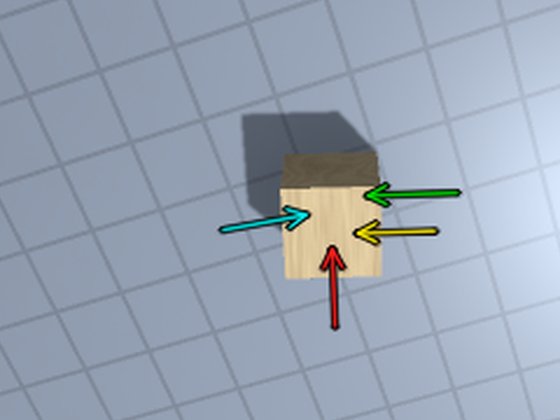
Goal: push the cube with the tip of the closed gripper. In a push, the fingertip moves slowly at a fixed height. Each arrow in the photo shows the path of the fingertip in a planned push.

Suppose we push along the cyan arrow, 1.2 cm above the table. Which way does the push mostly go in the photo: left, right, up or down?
right

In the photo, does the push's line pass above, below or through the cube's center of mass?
Through it

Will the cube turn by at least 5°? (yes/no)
no
